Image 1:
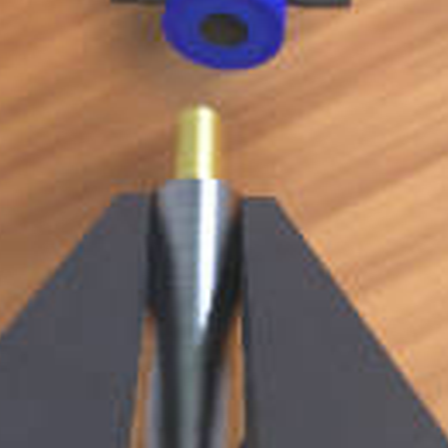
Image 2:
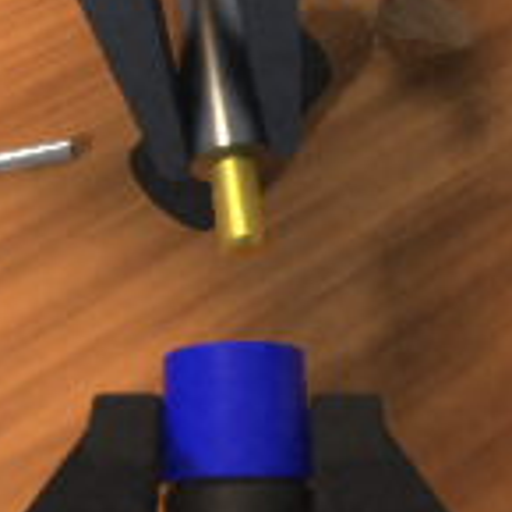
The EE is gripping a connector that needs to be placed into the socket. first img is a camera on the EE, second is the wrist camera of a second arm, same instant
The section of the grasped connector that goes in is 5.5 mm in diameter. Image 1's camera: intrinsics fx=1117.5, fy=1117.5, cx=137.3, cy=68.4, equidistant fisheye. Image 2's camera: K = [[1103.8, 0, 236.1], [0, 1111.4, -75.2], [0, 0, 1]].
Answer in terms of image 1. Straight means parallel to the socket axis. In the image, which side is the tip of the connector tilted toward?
Left
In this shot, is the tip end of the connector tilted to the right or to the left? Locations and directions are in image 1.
It's tilted to the left.
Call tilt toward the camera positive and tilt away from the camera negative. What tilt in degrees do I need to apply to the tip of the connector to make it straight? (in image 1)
-5°
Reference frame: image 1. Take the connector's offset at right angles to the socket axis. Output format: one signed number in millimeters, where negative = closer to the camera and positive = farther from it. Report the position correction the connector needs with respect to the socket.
-2.4
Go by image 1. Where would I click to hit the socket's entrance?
(223, 30)
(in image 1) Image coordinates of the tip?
(198, 115)
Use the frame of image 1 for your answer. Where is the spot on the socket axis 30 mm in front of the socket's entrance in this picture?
(185, 239)
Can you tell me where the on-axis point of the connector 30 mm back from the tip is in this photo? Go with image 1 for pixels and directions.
(191, 360)
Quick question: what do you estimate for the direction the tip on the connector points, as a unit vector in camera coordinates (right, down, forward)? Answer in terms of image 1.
[0.05, -0.82, 0.57]
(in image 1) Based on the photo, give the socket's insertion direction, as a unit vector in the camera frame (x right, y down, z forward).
[0.18, -0.75, 0.63]
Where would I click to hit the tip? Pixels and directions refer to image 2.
(244, 251)
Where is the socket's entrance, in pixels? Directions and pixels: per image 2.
(233, 356)
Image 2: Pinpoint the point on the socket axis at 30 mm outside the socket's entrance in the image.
(225, 93)
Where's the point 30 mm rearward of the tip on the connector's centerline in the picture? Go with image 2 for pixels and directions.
(211, 30)
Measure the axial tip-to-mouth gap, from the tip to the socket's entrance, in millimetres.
11.6 mm
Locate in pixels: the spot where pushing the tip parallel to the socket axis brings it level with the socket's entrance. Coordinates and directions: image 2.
(248, 360)
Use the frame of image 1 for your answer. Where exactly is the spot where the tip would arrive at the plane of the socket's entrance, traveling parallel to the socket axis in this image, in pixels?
(212, 41)
